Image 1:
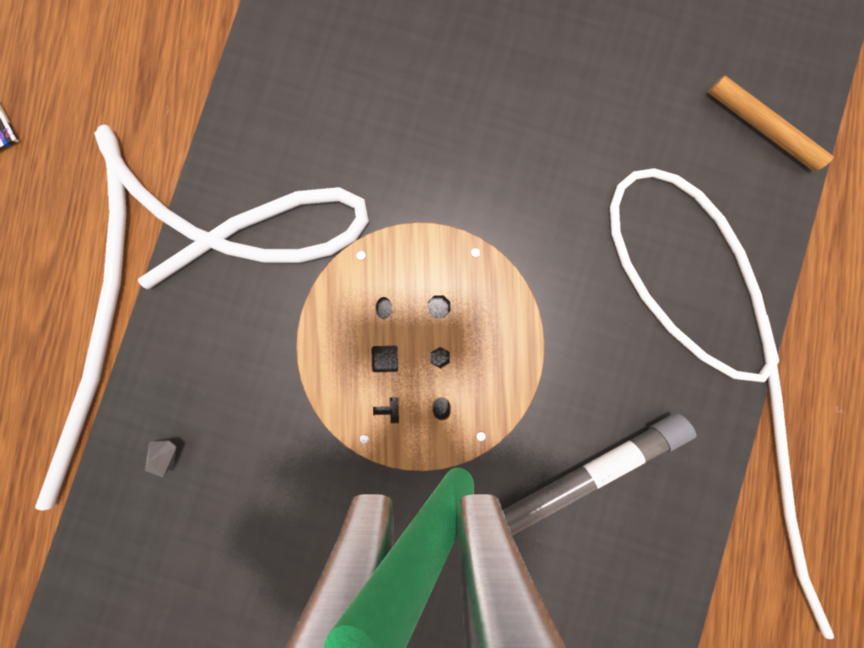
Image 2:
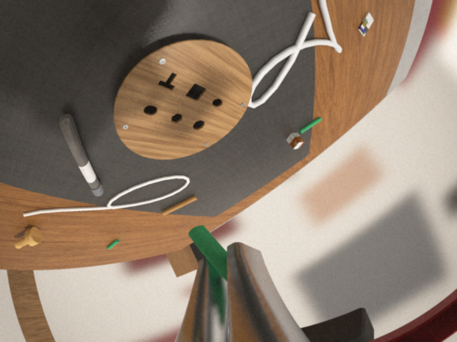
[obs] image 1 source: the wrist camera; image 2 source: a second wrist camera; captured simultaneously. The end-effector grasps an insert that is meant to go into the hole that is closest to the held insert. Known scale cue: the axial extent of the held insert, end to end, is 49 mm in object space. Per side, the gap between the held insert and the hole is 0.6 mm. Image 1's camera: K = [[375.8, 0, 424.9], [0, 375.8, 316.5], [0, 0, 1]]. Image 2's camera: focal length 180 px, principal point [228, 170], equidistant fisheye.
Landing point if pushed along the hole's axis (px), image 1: [442, 410]
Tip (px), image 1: [459, 488]
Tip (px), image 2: [196, 230]

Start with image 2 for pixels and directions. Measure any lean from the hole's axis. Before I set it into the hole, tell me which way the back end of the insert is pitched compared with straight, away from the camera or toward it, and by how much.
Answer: Toward the camera by 13°

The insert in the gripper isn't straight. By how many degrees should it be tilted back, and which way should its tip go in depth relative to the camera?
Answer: 13°, tip toward the camera
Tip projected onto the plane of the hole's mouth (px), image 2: [150, 110]

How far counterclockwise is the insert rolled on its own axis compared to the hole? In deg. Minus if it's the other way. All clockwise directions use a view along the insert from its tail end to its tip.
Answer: -1
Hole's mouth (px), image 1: [441, 409]
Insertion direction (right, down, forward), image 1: [0.00, 0.04, 1.00]
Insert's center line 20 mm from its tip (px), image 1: [433, 531]
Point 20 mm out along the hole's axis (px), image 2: [156, 129]
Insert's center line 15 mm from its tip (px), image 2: [217, 255]

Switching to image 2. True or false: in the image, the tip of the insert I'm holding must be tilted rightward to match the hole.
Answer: True

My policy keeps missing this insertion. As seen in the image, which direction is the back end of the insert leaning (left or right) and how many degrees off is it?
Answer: Right, 13 degrees
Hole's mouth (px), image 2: [150, 110]

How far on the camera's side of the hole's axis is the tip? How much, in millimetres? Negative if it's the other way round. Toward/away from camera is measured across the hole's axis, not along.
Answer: 0.1
